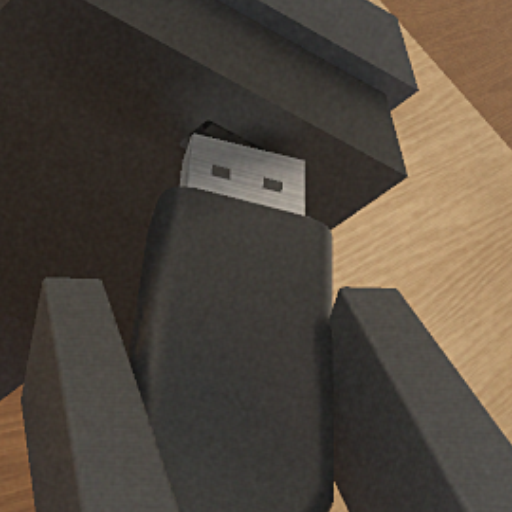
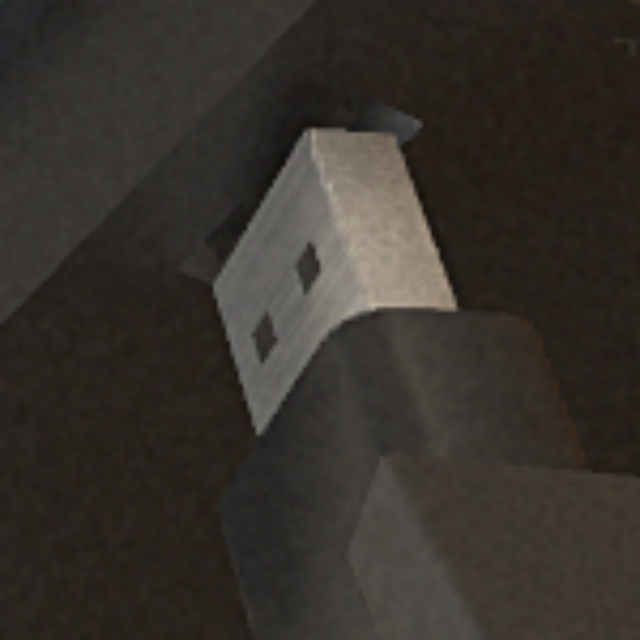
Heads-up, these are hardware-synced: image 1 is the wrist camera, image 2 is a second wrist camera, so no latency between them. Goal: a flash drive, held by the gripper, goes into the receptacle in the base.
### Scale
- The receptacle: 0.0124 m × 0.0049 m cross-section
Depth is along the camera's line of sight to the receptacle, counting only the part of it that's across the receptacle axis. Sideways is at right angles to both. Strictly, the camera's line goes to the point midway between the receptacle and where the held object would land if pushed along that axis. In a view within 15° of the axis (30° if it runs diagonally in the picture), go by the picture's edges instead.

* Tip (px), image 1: (243, 161)
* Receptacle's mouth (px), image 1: (237, 155)
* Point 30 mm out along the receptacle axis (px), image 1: (270, 382)
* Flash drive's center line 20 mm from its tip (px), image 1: (233, 286)
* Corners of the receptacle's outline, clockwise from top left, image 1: (177, 144), (207, 119), (297, 167), (265, 191)
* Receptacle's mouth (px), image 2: (299, 197)
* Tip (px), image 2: (300, 210)
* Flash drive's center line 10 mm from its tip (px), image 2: (356, 380)
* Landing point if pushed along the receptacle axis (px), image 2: (289, 192)
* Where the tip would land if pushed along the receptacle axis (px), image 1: (241, 152)
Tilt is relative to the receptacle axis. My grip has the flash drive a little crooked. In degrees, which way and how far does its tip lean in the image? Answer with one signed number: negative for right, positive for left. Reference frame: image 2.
-10°
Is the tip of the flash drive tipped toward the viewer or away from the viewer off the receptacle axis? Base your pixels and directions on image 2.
Toward
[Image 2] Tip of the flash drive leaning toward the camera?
Yes
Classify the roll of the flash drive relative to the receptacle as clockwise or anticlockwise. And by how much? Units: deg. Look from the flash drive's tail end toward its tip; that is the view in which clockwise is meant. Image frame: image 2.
Anticlockwise, 26°
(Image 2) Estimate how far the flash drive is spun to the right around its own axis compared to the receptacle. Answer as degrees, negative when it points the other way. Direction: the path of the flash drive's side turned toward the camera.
-26
